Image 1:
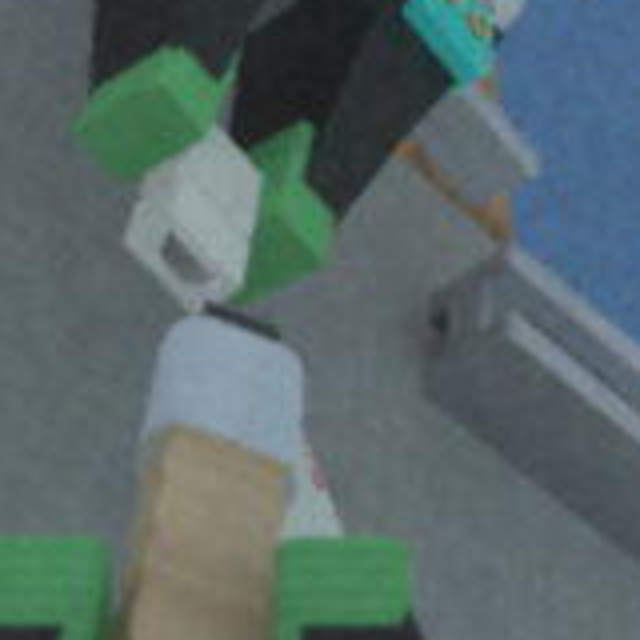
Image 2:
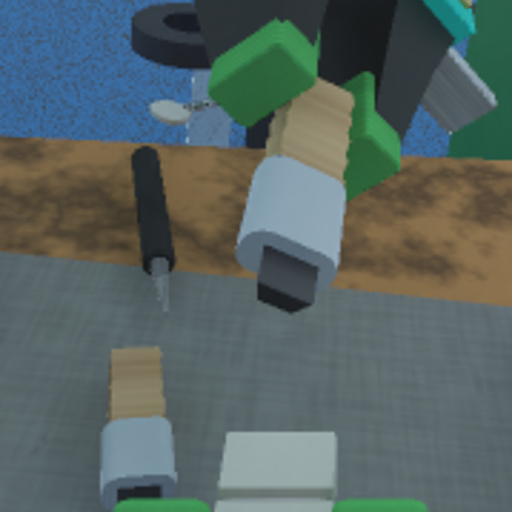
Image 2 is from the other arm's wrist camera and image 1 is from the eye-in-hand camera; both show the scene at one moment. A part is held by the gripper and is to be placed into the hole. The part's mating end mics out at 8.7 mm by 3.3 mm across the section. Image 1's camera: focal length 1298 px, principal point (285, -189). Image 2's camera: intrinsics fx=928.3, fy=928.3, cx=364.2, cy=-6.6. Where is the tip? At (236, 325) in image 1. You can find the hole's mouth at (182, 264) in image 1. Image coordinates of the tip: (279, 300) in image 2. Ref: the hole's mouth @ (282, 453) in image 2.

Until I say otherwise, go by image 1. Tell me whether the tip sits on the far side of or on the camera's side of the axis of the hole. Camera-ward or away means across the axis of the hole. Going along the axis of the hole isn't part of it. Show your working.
Image 1: tip at (236, 325), hole at (182, 264)
Image 2: tip at (279, 300), hole at (282, 453)
Let g be the gap along the axis, d the offset away from image 1's camera, and s the offset to the right in image 1
s ≈ 7.6 mm
In image 1 it looks 4.6 mm out along the axis: 0.65 g + 0.76 d - 0.03 s = 4.6
In image 2 it looks 18.6 mm out along the axis: 0.78 g - 0.52 d + 0.35 s = 18.6
Solving: g = 15.7 mm, d = -7.1 mm
So: Camera's side
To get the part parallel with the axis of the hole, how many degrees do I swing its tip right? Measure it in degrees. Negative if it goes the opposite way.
1
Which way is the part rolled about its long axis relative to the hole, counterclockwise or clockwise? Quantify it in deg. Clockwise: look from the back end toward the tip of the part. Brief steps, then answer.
Across its tip, its midline runs from (201, 311) to (272, 339)
Matched to the hole, that would run from (212, 298) to (260, 353)
So it's rolled about 29° counterclockwise
So: Counterclockwise, 29 deg
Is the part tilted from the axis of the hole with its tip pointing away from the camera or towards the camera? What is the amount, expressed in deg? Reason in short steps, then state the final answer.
Tip at (236, 325)
30 mm back along its center line: (206, 542)
If it were straight, that would be at (189, 574)
The difference has a component of 32.3 px towards the camera
At about 8.53 px/mm, that's 32.3 / 8.53 = 3.8 mm
Its back end leans asin(3.8 / 30) = 7° that way, so its tip points away from the camera
So: Away, 7 deg
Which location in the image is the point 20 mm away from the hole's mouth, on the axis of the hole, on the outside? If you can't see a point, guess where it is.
(150, 390)
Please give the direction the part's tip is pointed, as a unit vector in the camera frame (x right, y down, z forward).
[0.05, -0.23, 0.97]
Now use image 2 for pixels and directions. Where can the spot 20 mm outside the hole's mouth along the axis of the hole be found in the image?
(293, 334)
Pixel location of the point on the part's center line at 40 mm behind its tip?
(312, 116)
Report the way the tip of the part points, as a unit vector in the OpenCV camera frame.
[-0.06, 0.52, -0.85]
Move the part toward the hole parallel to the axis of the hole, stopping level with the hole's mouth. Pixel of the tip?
(269, 393)
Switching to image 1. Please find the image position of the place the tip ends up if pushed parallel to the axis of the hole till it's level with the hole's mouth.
(254, 231)
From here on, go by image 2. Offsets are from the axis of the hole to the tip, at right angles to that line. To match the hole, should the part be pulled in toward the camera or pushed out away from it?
Pushed out
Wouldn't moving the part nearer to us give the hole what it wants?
No
